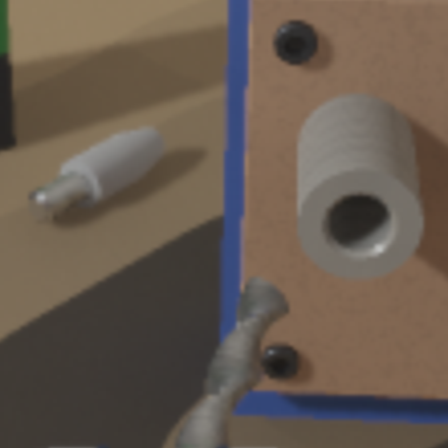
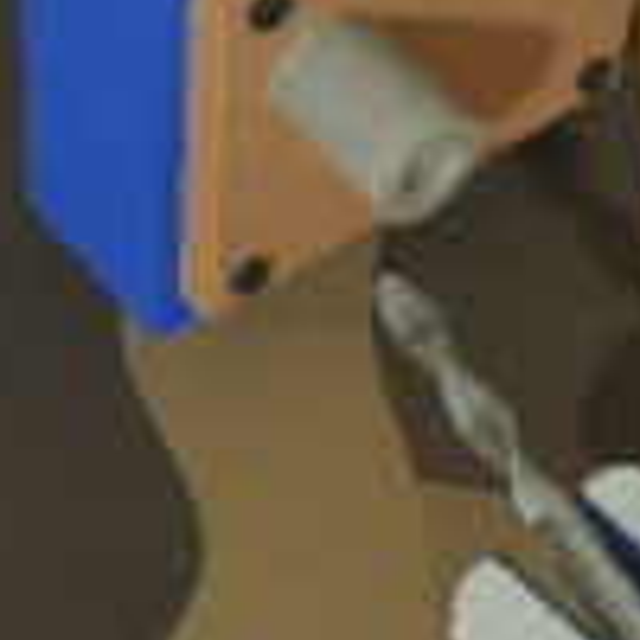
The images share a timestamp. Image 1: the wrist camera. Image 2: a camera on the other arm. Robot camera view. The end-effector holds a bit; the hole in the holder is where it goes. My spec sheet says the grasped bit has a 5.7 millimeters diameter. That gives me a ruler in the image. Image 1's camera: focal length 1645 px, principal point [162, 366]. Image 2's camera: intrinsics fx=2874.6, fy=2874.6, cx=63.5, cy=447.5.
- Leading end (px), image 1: [268, 294]
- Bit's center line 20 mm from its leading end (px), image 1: [228, 391]
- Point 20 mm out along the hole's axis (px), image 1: [364, 321]
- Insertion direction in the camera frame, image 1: [0.07, -0.56, 0.83]
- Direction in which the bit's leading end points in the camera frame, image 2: [-0.43, -0.73, 0.53]
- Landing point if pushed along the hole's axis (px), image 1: [269, 267]
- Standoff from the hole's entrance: 5.8 mm
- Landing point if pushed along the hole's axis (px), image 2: [356, 250]
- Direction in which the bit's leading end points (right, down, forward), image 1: [0.26, -0.53, 0.81]
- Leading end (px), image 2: [391, 284]
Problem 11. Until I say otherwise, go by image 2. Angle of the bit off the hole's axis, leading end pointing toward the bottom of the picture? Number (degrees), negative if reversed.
-9
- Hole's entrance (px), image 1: [359, 225]
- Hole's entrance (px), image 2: [432, 173]
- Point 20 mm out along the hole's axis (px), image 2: [556, 292]
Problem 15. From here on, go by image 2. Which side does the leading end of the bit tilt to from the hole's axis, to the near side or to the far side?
Far side
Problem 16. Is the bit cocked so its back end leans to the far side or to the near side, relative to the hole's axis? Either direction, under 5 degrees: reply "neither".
Near side
